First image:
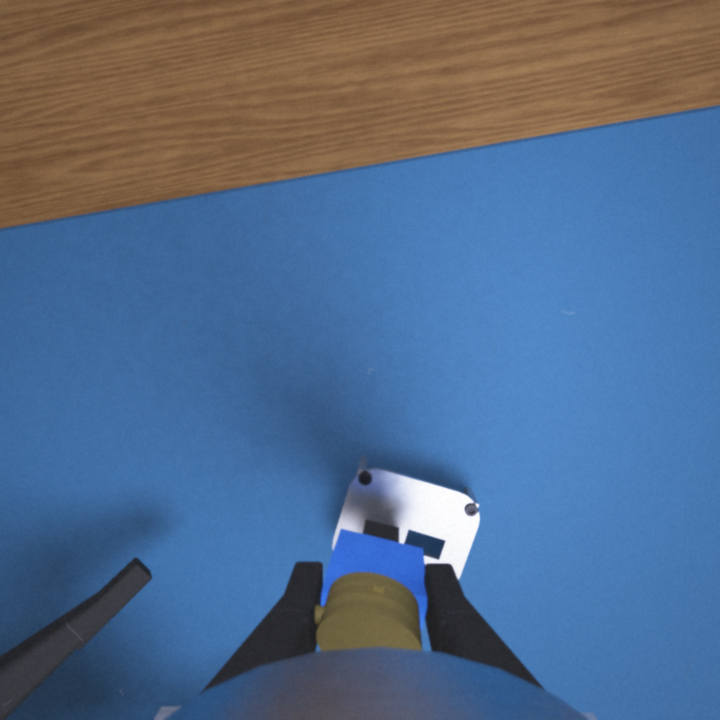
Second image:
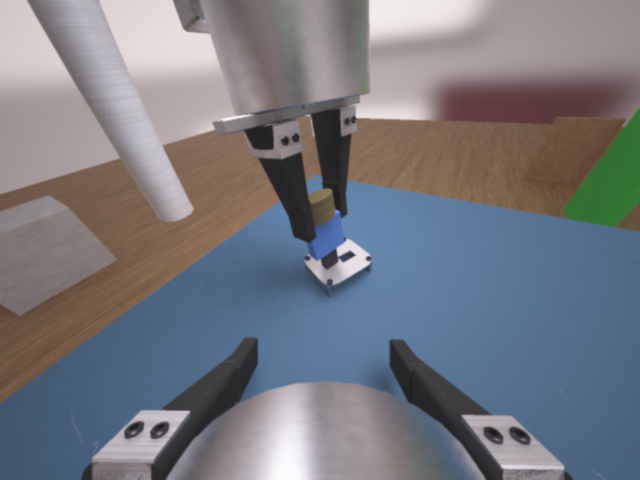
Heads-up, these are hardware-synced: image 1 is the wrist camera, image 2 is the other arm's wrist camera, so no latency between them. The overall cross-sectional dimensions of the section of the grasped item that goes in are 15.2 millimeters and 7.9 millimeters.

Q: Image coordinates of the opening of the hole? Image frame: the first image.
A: x=424, y=544

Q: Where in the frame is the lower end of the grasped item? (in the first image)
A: x=380, y=531

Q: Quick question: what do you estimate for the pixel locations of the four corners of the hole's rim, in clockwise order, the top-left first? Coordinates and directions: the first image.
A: x=408, y=529, x=446, y=540, x=439, y=560, x=401, y=549

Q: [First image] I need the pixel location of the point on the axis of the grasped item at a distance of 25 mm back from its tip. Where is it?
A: x=377, y=558

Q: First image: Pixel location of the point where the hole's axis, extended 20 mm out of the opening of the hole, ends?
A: x=428, y=572

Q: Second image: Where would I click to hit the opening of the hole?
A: x=346, y=256

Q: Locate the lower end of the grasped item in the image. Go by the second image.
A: x=330, y=264

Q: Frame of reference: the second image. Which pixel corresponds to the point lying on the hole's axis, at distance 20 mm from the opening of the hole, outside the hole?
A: x=347, y=241

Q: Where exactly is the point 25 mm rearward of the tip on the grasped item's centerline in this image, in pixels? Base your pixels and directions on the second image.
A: x=326, y=244

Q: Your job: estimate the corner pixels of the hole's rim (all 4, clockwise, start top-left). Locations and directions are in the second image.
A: x=337, y=257, x=350, y=250, x=356, y=255, x=343, y=262

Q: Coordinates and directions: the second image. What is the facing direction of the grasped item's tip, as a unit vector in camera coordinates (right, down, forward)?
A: [0.18, 0.79, 0.59]

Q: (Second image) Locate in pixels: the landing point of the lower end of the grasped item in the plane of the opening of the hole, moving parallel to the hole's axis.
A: x=330, y=264

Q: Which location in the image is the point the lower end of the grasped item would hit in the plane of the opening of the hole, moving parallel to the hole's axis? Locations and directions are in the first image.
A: x=380, y=530

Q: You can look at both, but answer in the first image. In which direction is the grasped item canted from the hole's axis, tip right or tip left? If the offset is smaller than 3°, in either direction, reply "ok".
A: ok

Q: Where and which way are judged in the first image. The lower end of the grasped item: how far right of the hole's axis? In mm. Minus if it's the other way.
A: -18.6

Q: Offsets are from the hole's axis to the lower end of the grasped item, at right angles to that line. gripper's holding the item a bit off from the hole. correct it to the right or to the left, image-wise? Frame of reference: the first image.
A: to the right

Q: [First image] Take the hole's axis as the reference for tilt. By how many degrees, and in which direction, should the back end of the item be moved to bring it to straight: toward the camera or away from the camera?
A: 6.5°, away from the camera

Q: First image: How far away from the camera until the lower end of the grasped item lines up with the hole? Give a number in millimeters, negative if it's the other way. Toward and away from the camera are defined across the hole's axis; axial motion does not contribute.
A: 7.7

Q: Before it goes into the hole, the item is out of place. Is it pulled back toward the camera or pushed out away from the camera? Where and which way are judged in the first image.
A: Pulled back

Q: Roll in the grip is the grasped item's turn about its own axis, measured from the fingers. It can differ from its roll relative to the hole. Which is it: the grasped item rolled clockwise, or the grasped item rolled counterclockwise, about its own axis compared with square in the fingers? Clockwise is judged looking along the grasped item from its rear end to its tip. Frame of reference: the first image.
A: Clockwise

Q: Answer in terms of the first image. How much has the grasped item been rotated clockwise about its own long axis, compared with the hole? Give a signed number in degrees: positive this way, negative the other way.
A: -4.6

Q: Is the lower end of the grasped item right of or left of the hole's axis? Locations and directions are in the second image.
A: Left
